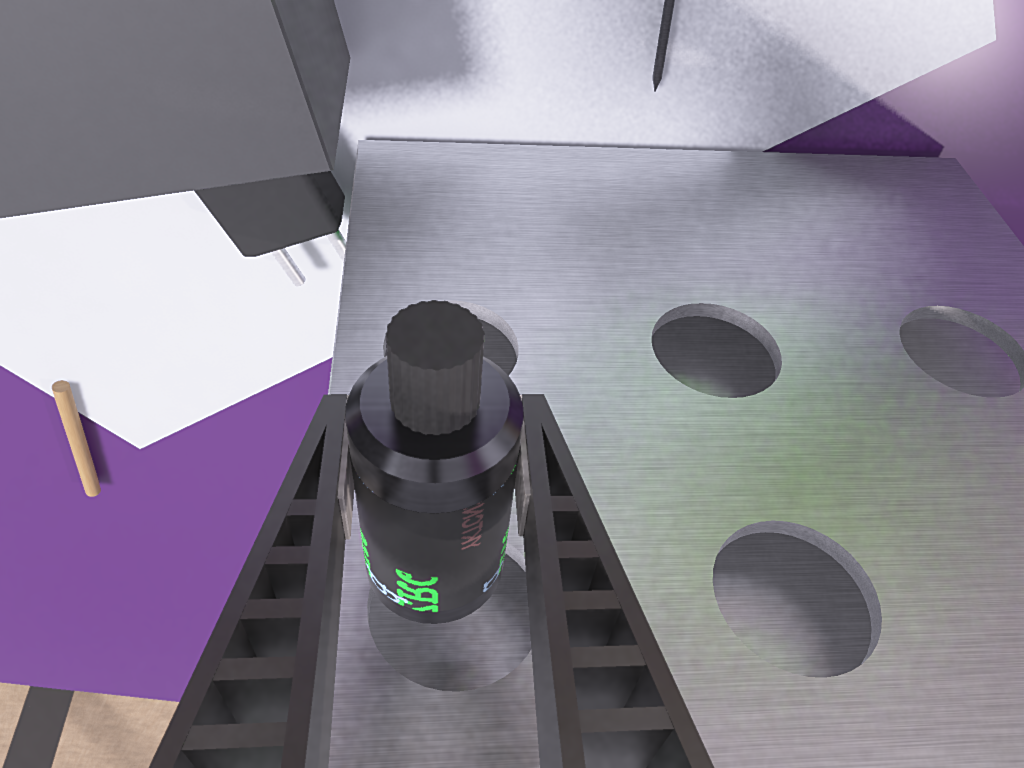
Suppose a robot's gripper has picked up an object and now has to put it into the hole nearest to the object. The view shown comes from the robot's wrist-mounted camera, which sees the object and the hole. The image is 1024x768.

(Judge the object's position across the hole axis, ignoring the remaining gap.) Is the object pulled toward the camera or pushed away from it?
pushed
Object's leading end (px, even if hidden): (435,564)
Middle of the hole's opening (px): (456,602)
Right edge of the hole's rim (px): (543,602)
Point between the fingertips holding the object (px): (435,417)
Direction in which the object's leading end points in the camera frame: [-0.07, 0.66, 0.75]
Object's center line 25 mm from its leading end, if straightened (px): (435,482)
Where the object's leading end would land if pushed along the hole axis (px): (435,572)
